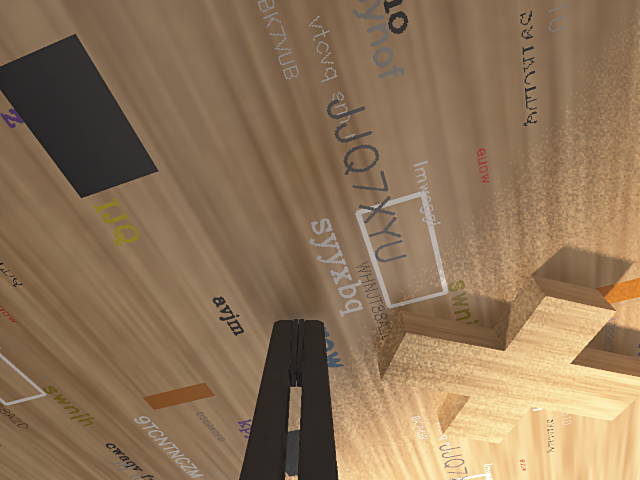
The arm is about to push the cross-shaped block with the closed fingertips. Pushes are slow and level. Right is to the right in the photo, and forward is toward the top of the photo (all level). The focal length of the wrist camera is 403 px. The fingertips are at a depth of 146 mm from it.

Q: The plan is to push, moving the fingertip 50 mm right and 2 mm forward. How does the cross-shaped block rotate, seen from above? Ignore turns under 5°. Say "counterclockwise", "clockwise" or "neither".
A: clockwise

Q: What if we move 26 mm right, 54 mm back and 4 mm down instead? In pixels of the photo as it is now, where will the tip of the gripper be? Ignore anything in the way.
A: [361, 407]

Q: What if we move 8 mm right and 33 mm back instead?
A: [321, 384]
